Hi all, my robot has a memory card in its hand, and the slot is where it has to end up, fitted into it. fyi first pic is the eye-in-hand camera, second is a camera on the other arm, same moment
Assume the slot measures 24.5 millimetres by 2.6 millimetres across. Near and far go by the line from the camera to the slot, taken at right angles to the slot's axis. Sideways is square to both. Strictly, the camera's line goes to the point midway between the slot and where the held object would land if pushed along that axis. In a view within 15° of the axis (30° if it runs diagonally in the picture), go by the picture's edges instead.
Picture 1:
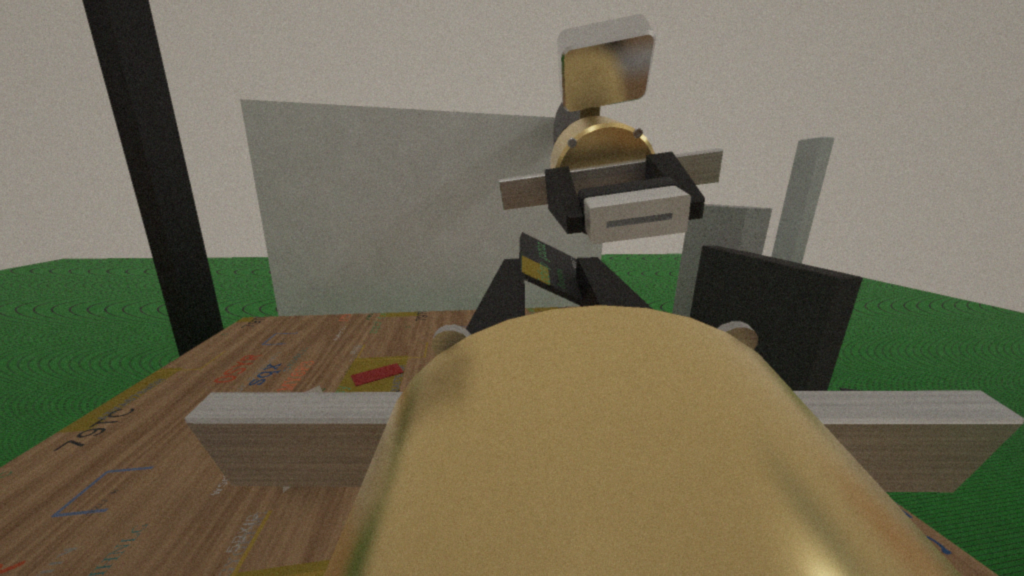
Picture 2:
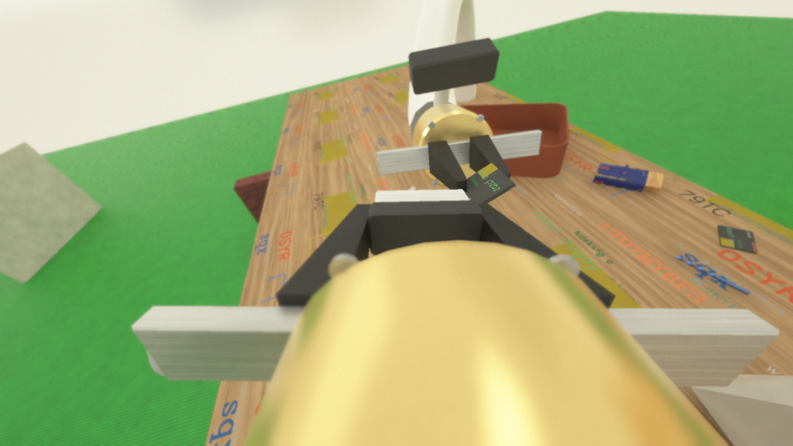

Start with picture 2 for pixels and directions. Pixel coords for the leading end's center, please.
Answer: (491,199)
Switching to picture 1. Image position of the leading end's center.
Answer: (550,248)
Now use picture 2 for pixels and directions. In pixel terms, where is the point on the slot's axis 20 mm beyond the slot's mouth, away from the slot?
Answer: (415,189)
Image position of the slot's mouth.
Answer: (419,206)
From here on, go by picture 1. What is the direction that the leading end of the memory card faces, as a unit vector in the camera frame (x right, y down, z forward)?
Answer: [0.03, -0.49, 0.87]
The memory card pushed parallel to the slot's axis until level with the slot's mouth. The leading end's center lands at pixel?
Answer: (548,237)
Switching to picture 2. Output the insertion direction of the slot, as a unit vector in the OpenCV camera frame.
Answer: [0.02, 0.47, -0.88]
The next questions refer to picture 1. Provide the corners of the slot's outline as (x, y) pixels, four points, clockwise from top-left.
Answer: (606,221), (672,212), (672,219), (606,227)
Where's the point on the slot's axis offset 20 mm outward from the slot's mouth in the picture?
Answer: (657,240)
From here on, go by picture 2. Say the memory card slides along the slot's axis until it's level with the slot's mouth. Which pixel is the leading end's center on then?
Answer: (499,209)
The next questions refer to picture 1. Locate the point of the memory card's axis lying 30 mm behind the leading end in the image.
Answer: (557,288)
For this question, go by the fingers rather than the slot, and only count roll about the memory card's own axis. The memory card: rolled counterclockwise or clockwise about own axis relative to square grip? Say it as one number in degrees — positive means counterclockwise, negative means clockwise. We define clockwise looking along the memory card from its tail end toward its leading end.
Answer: -29
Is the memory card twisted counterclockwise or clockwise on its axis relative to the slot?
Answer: Clockwise
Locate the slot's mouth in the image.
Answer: (639,220)
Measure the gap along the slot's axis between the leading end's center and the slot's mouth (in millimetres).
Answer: 11.1 mm
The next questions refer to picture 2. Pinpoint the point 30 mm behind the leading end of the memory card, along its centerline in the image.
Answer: (474,177)
